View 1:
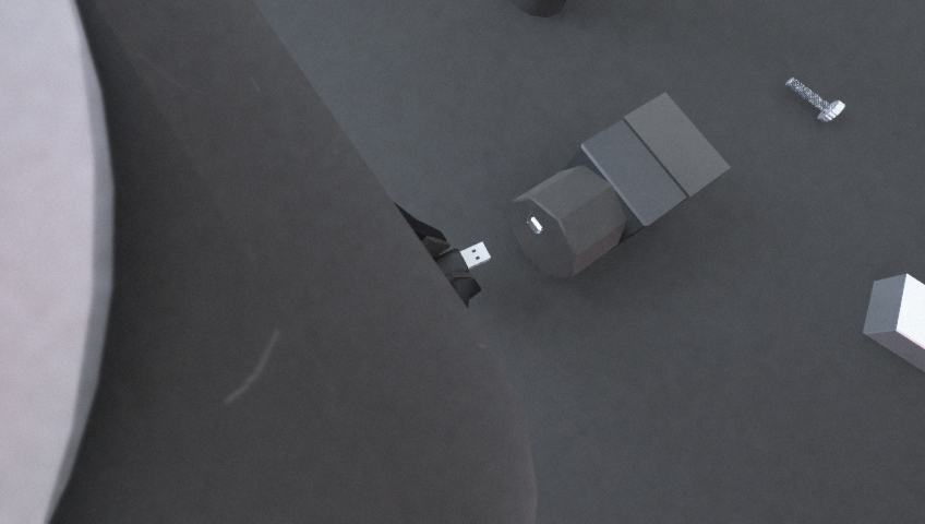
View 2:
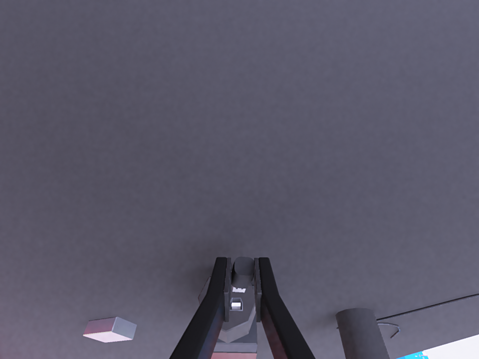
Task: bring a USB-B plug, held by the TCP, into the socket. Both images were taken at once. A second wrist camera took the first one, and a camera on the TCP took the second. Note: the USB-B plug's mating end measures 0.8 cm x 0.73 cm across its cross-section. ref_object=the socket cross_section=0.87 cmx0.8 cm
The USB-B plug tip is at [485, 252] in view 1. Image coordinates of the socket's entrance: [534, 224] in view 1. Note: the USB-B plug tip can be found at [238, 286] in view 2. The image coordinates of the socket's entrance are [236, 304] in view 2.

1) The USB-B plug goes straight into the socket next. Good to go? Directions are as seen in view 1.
Not yet. Swing the USB-B plug's tail end 8° toward the bottom of the picture, pivoting on its tip. Move the USB-B plug 1.7 mm toward the bottom of the picture and 2.5 mm nearer to the camera. Then slide it straight in.
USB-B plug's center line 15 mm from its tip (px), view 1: [455, 265]
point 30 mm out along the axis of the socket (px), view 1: [483, 257]
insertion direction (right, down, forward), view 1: [0.80, -0.51, 0.31]
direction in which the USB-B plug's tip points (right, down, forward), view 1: [0.87, -0.40, 0.28]
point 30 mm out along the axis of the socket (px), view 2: [235, 288]
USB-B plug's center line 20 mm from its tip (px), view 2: [242, 273]
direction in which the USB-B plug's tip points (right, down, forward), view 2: [-0.13, 0.71, 0.69]
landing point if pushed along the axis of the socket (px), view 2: [238, 300]
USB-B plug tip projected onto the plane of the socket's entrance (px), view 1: [530, 223]
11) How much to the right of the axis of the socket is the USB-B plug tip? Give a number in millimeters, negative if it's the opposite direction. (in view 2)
2.1
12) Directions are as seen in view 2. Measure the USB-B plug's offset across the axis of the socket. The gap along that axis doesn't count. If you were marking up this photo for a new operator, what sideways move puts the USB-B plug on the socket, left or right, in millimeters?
Left, 2.1 mm
